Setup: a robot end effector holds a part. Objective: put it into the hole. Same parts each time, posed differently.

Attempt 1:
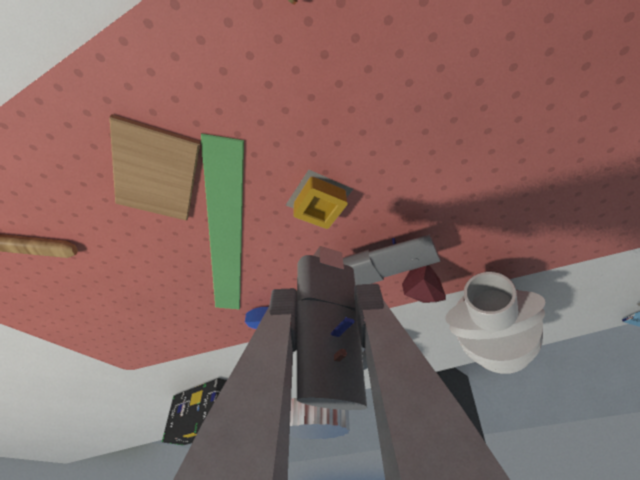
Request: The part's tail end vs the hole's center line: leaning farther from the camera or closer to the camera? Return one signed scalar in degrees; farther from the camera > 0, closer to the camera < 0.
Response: 0
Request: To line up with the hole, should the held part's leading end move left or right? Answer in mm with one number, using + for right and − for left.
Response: -1.2
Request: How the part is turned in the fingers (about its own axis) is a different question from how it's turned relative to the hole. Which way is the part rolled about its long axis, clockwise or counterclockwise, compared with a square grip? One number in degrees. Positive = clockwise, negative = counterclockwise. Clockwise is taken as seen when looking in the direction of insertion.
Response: 28

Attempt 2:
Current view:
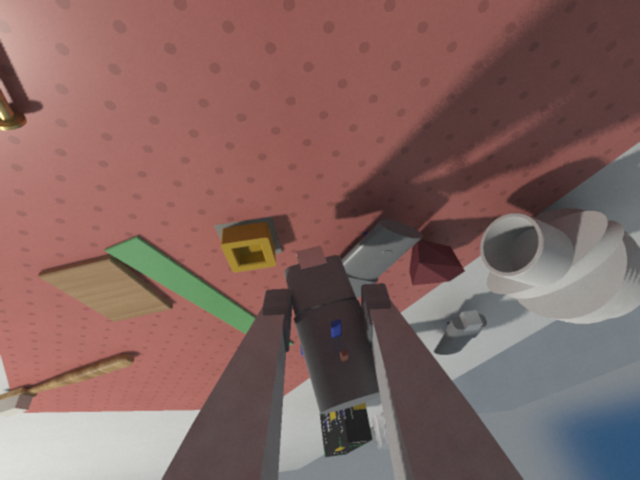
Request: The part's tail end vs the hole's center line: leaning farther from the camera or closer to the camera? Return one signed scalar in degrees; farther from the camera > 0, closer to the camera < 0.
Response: 2
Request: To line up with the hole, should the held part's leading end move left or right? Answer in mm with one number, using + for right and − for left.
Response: -23.9
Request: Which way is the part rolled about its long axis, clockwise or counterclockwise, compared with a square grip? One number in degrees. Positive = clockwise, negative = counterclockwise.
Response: 0

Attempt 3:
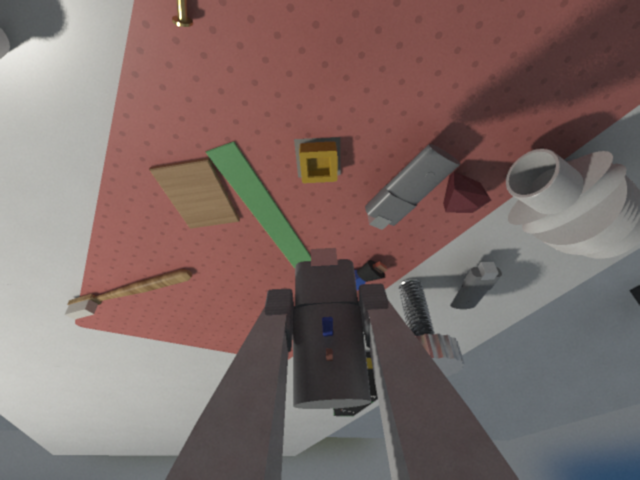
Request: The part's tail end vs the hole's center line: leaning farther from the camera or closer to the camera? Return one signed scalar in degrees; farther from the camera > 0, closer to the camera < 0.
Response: 0
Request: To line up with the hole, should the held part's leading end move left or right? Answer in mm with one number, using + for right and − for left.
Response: 0.0
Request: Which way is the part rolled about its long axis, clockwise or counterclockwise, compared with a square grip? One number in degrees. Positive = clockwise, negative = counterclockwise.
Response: 0

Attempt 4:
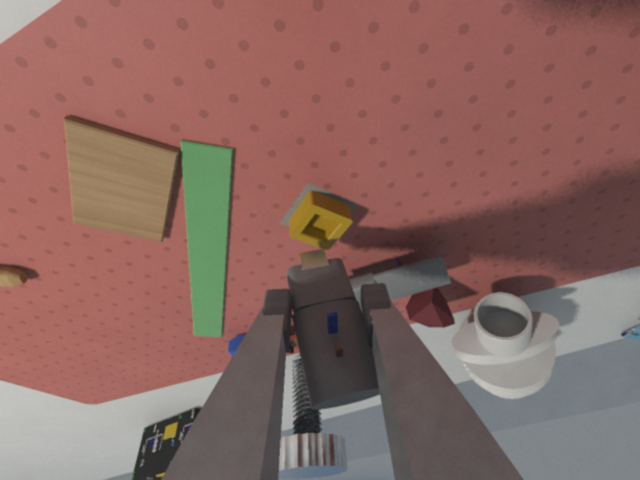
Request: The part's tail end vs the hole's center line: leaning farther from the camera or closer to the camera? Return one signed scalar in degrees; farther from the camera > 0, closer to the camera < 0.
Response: -2
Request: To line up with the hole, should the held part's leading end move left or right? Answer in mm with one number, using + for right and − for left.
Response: 4.9
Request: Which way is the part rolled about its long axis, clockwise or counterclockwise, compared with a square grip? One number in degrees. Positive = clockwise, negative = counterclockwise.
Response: 0

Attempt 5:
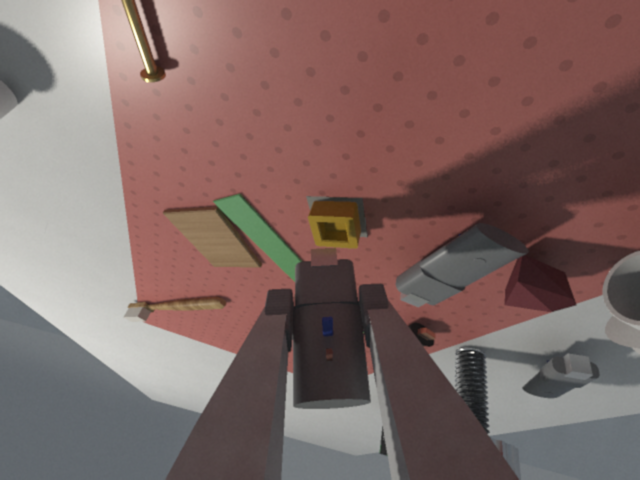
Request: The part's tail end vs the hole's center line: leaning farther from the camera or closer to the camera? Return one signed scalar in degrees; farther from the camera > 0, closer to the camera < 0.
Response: -6
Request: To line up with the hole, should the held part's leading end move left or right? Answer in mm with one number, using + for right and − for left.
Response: 1.1
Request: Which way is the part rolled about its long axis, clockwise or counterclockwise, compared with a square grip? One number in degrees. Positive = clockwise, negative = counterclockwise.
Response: 0
